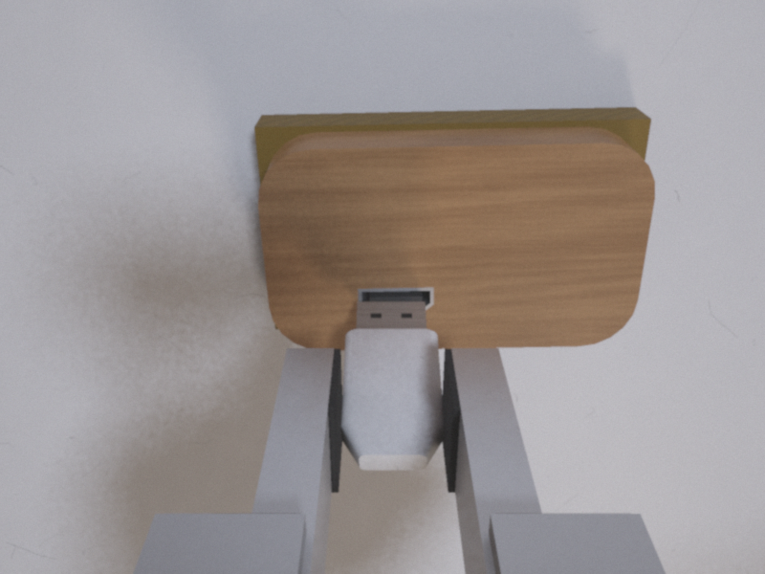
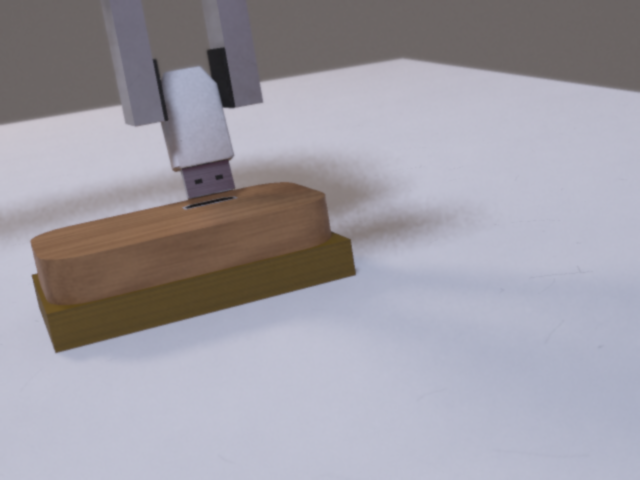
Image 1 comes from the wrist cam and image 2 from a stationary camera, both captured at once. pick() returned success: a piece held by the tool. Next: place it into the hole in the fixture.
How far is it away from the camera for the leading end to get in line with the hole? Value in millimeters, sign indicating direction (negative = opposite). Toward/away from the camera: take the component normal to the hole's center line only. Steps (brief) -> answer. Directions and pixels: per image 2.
Image 2: leading end at [211, 194], hole at [209, 202]
Image 1: leading end at [391, 308], hole at [395, 301]
Let g be the gap along the axis, d the offset away from image 2's camera, and s the offset to the right in image 2
s ≈ 0.9 mm
In image 2 it looks 2.1 mm out along the axis: 0.98 g + 0.17 d = 2.1
In image 1 it looks 1.4 mm out along the axis: 0.48 g + 0.85 d - 0.22 s = 1.4
Solving: g = 2.0 mm, d = 0.7 mm
Answer: -0.7

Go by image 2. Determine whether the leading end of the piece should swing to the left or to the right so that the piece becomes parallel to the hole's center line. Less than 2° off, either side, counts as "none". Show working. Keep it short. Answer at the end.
Leading end at [211, 194]
30 mm back along its center line: [186, 95]
If it were straight, that would be at [192, 91]
The difference has a component of 5.8 px to the left
At about 3.5 px/mm, that's 5.8 / 3.5 = 1.7 mm
Its rear end leans asin(1.7 / 30) = 3° that way, so its leading end points to the right
Answer: left

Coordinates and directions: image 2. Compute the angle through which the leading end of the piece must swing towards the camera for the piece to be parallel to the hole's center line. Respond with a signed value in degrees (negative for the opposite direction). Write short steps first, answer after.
If it were straight, the piece would be seen about 80° from end-on
It's seen about 96° from end-on
Its rear end leans 96 - 80 = 16° further from the camera, so its leading end points nearer to the camera
Answer: -16

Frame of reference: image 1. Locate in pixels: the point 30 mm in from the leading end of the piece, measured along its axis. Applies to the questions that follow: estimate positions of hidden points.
[392, 428]

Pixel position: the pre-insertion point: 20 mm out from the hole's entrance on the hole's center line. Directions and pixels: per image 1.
[397, 353]

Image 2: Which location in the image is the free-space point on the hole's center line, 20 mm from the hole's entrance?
[196, 134]

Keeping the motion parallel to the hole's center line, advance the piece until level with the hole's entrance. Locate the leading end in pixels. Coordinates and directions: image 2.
[212, 201]

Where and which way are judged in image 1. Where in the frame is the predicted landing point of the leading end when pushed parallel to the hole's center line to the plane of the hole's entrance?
[390, 303]
